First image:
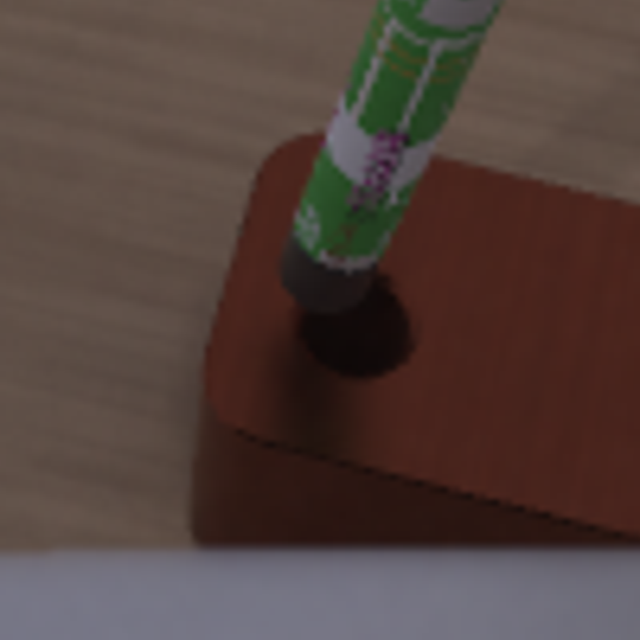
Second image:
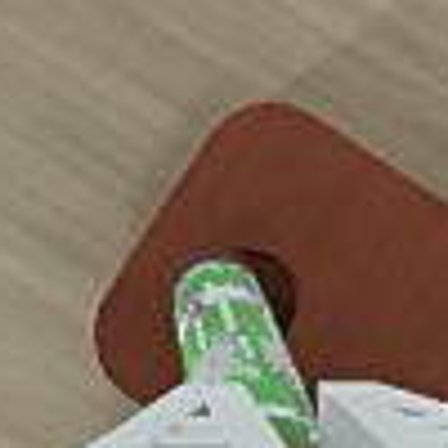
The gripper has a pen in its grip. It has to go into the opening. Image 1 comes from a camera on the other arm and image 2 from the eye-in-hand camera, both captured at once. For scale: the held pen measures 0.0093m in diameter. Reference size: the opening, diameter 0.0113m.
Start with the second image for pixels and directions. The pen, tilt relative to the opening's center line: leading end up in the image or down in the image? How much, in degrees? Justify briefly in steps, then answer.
Leading end at [213, 289]
50 mm back along its center line: [239, 372]
If it were straight, that would be at [206, 310]
The difference has a component of 62.2 px down in the image
At about 11.28 px/mm, that's 62.2 / 11.28 = 5.5 mm
Its back end leans asin(5.5 / 50) = 6° that way, so its leading end points up in the image
Answer: up, 6 degrees
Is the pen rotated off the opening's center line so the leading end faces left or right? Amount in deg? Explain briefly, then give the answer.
Leading end at [213, 289]
50 mm back along its center line: [239, 372]
If it were straight, that would be at [206, 310]
The difference has a component of 32.4 px right
At about 11.3 px/mm, that's 32.4 / 11.3 = 2.9 mm
Its back end leans asin(2.9 / 50) = 3° that way, so its leading end points left
Answer: left, 3 degrees
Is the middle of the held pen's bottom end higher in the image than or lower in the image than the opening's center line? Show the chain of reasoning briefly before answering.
Leading end at [213, 289], opening at [245, 306]
Gap along the axis ≈ 8.0 mm
Pushed straight in, it lands at [214, 286]
Its miss has a component of 20.0 px up in the image
Scale that way ≈ 8.9 px/mm
Offset = 20.0 / 8.9 = 2.2 mm
Answer: higher
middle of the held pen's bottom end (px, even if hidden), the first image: [322, 274]
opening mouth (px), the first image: [356, 322]
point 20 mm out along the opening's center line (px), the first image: [376, 222]
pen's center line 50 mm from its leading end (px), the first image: [428, 26]
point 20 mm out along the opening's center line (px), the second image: [246, 315]
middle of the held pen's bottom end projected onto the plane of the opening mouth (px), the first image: [316, 312]
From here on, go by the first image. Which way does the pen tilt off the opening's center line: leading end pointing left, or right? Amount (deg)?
left, 6 degrees
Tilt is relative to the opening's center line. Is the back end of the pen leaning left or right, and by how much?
Right, 6°
